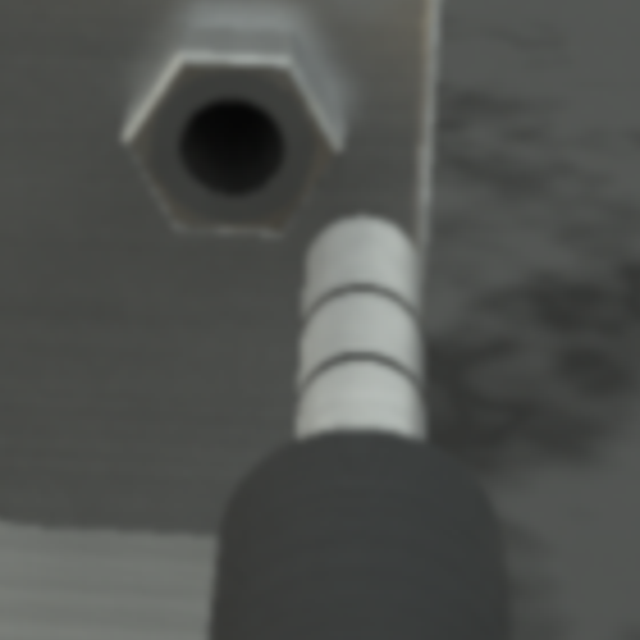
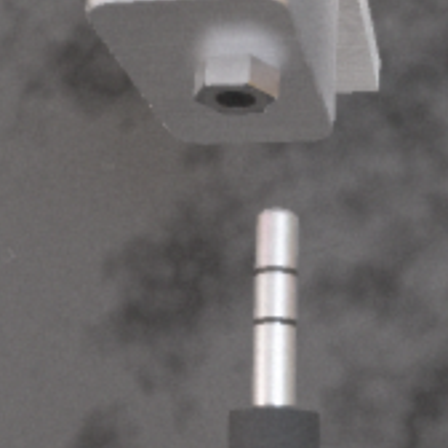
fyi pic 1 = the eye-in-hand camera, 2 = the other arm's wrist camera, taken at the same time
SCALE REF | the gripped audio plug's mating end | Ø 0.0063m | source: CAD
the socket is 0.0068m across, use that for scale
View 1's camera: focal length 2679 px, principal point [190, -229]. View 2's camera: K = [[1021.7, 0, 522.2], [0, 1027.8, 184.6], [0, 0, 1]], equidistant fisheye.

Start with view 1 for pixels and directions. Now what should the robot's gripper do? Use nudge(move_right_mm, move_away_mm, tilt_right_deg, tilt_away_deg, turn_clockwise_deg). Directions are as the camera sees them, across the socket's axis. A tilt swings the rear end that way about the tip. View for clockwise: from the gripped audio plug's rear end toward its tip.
nudge(-8.3, 2.3, 0, 0, 0)
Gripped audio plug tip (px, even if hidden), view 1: [362, 262]
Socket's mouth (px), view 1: [232, 147]
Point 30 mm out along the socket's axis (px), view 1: [203, 375]
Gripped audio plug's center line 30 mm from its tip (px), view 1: [360, 555]
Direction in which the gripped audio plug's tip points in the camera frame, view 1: [0.07, -0.27, 0.96]
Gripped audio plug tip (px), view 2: [278, 212]
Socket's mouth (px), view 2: [235, 99]
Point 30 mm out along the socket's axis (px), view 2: [225, 283]
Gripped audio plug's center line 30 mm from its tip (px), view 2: [274, 413]
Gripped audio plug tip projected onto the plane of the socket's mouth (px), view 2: [283, 92]
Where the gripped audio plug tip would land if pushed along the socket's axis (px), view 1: [363, 123]
